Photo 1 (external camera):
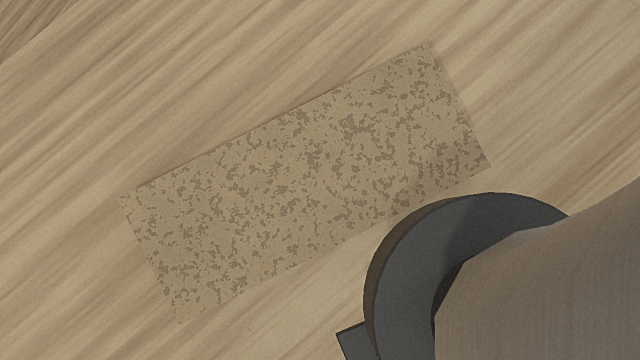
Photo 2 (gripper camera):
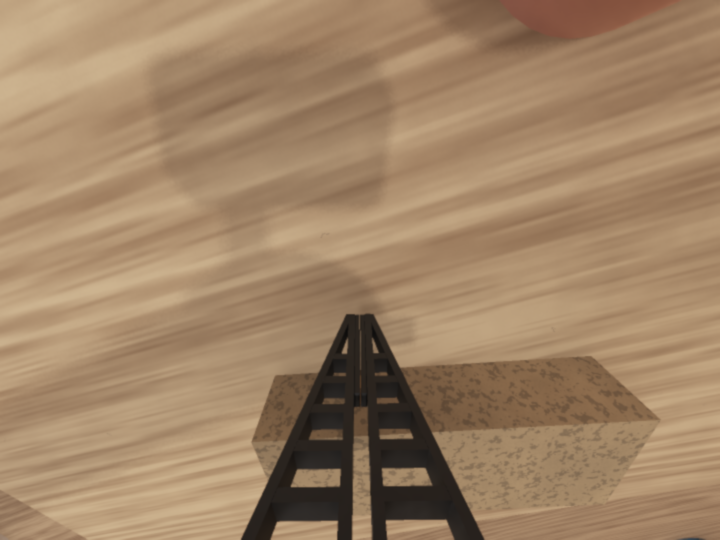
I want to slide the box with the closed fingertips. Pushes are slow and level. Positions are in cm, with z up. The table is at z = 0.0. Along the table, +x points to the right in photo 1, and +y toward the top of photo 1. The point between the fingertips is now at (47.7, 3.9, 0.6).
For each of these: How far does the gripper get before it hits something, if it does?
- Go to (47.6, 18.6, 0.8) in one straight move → About 3.6 cm
